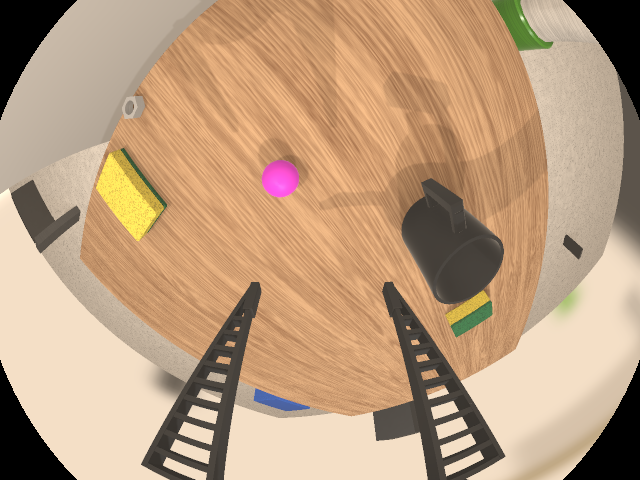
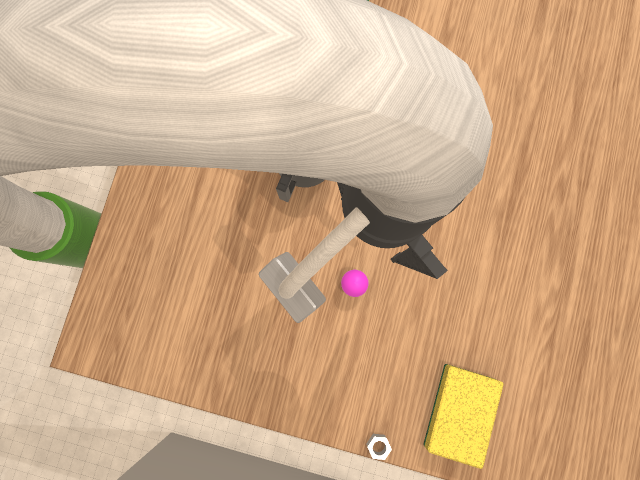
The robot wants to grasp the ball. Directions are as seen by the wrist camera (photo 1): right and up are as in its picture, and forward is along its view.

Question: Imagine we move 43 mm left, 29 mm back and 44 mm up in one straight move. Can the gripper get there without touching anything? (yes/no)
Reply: yes

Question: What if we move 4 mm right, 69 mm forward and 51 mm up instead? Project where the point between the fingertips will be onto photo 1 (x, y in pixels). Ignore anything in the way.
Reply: (325, 217)

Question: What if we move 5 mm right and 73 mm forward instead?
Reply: (326, 271)
